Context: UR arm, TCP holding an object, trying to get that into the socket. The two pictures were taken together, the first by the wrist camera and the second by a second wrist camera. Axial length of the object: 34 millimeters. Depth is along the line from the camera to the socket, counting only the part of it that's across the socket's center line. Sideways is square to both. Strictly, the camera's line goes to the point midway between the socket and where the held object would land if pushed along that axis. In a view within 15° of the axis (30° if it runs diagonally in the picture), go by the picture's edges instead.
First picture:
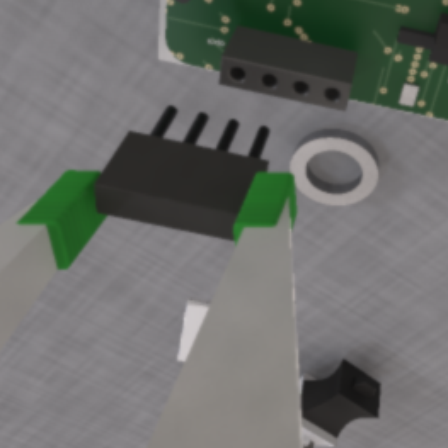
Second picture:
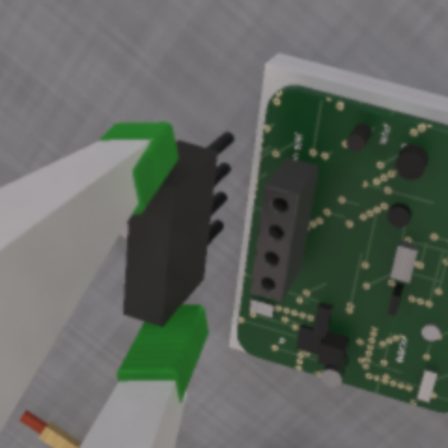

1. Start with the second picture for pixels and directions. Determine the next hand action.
Move the object 19.1 mm right and 7.6 mm to the far side. Then slide it straight in.

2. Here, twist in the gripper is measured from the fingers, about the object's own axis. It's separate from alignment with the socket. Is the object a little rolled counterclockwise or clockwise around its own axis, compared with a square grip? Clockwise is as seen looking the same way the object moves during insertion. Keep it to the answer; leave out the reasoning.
Clockwise

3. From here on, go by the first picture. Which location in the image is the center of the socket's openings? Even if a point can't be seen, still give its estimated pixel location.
(284, 85)

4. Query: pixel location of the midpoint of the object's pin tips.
(218, 120)

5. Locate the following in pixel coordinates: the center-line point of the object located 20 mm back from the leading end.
(193, 171)

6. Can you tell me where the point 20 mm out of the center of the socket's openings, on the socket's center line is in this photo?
(268, 132)

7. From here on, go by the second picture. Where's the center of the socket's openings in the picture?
(273, 246)

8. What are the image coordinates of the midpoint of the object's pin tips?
(223, 182)

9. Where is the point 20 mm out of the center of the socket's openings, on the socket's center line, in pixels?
(241, 293)

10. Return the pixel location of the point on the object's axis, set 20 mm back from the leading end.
(182, 221)

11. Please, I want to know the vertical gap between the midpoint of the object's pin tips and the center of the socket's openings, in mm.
1.8

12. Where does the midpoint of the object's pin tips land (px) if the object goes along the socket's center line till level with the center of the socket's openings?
(226, 179)

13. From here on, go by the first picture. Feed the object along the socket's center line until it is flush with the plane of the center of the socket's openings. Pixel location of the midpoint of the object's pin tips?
(220, 116)
